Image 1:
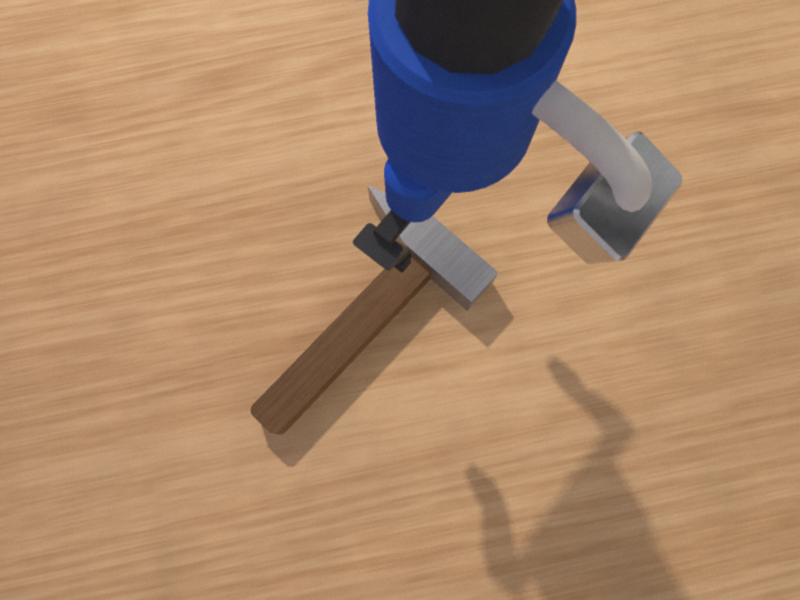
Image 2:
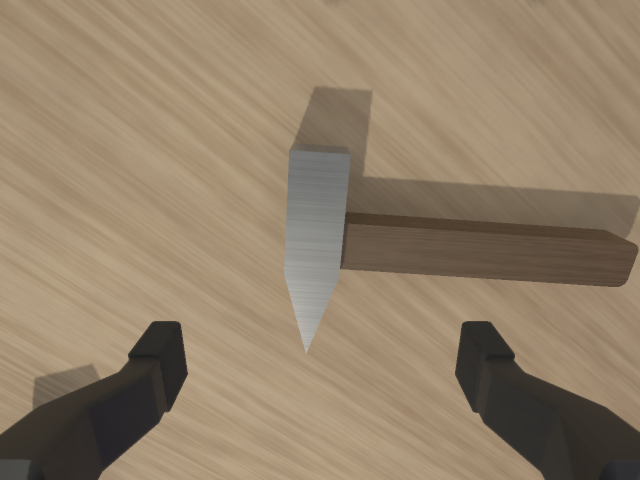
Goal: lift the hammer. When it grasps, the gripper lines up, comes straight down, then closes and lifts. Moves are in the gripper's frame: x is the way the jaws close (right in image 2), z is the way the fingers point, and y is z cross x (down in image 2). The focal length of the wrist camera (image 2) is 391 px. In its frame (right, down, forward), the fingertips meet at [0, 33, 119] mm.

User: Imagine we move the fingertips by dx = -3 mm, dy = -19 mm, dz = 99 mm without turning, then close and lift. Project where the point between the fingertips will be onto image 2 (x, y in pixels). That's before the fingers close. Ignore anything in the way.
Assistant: [315, 203]

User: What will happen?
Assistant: It's held firmly, and lifts cleanly.

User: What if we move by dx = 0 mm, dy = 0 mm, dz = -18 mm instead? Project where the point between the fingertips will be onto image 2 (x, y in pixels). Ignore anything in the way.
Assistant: [321, 390]
